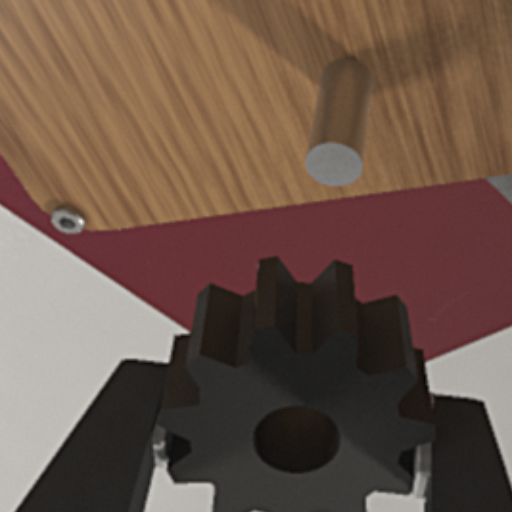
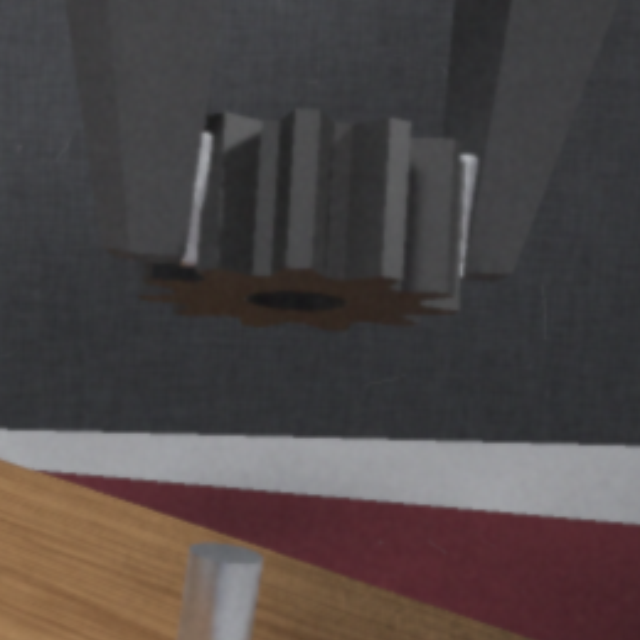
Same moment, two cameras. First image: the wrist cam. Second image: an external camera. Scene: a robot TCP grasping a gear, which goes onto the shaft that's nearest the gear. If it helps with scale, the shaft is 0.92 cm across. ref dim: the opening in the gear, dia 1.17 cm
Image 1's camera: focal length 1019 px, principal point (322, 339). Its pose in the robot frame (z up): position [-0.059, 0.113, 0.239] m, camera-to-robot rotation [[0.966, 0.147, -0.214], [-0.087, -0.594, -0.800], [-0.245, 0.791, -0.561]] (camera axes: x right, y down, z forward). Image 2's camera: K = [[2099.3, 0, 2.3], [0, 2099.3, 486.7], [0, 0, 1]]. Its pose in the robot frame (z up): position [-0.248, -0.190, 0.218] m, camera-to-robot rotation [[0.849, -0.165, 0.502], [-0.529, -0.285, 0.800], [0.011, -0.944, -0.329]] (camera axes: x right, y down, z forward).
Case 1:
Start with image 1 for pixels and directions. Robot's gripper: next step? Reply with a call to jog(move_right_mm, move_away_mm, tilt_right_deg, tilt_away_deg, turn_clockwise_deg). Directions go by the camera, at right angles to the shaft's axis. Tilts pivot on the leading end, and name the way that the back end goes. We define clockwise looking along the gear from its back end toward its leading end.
jog(0.8, -9.3, -5, 19, 0)
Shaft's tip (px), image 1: (333, 165)
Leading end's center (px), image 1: (297, 364)
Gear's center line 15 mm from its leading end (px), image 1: (296, 429)
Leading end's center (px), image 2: (296, 301)
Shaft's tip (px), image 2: (226, 553)
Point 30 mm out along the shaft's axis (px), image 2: (260, 313)
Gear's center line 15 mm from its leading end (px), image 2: (303, 173)
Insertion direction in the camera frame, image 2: [-0.11, 0.97, 0.23]
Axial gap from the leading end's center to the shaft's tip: 33.1 mm
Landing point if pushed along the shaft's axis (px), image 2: (255, 575)
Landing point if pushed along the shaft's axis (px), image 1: (322, 205)
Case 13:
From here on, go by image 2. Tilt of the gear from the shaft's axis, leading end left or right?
Right
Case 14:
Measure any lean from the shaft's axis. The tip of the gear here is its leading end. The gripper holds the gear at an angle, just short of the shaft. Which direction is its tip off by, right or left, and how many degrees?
Right, 5 degrees
